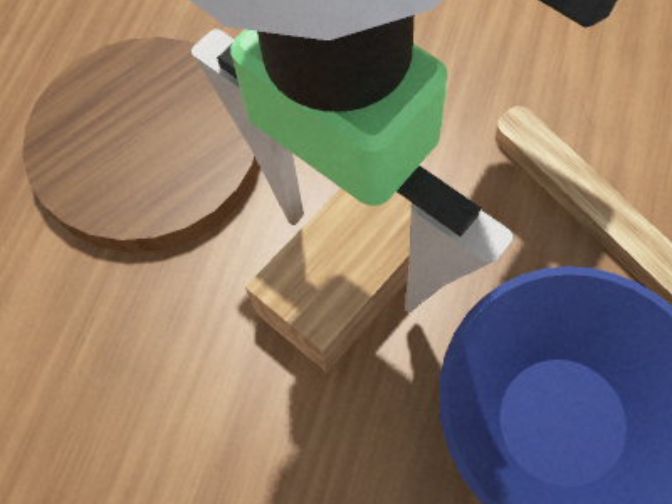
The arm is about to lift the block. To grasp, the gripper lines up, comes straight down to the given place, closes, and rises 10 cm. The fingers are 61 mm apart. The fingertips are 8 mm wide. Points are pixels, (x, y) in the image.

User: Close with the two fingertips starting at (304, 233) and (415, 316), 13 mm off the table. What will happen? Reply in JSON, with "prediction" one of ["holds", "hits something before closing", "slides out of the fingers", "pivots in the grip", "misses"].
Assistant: {"prediction": "holds"}
